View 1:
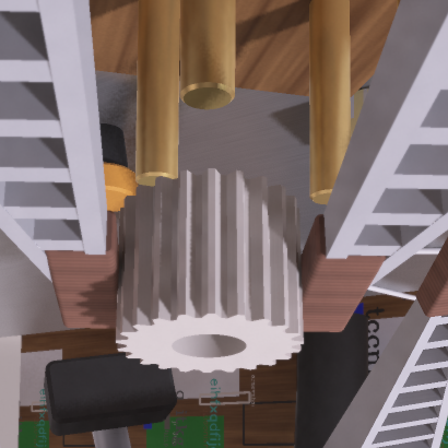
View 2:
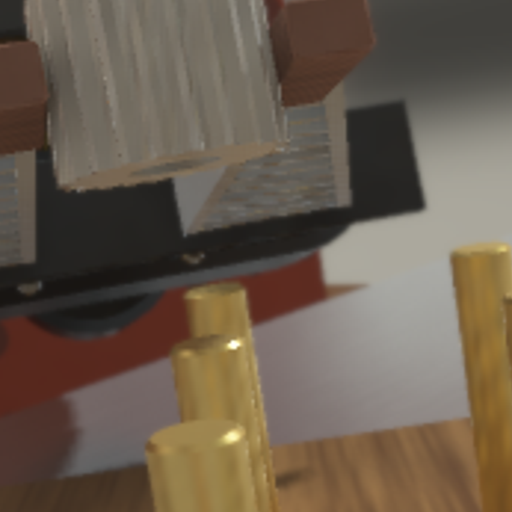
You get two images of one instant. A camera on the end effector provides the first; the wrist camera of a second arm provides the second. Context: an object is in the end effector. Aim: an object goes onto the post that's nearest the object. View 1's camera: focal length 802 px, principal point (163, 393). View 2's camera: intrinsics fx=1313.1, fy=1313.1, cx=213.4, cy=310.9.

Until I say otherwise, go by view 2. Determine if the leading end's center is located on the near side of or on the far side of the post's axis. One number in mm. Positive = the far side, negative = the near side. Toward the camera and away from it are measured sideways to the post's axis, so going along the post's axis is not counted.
3.6

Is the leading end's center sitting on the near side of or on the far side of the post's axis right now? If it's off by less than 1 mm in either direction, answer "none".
far side

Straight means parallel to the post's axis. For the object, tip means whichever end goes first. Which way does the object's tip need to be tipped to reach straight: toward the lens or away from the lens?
Away from the lens, by 9.3°.

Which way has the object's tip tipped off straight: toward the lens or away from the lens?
Toward the lens, by 9.3°.

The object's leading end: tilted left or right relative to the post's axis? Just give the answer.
right
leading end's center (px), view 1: (209, 215)
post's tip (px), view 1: (207, 98)
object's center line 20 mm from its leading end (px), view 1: (209, 335)
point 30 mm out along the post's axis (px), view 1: (205, 276)
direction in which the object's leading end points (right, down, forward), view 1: [0.02, -0.97, 0.26]
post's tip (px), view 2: (206, 342)
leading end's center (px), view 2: (174, 166)
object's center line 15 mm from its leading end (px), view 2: (150, 43)
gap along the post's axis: 21.0 mm
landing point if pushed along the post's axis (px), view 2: (202, 336)
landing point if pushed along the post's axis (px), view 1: (210, 88)

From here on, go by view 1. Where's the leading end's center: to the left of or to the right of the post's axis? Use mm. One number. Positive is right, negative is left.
0.5

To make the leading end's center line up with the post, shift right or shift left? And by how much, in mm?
left, 0.5 mm

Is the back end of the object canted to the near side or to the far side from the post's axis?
near side

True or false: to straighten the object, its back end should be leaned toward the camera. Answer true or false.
false
